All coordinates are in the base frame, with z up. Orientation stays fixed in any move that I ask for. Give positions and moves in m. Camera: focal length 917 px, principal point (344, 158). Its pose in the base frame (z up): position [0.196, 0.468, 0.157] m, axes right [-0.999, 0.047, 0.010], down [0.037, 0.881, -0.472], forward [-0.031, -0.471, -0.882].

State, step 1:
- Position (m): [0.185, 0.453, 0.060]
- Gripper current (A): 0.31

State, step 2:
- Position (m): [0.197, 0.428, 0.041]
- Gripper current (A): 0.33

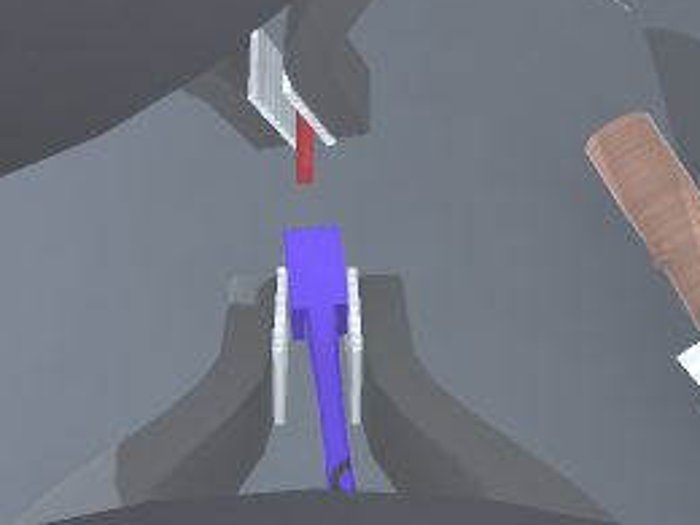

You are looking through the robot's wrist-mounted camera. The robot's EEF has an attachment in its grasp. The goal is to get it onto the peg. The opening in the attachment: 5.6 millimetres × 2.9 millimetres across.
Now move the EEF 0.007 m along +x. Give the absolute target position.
[0.204, 0.428, 0.041]
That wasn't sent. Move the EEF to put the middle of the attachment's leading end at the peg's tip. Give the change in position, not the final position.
[0.001, -0.010, 0.002]
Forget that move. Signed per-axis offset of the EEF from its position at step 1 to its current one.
[0.012, -0.025, -0.019]
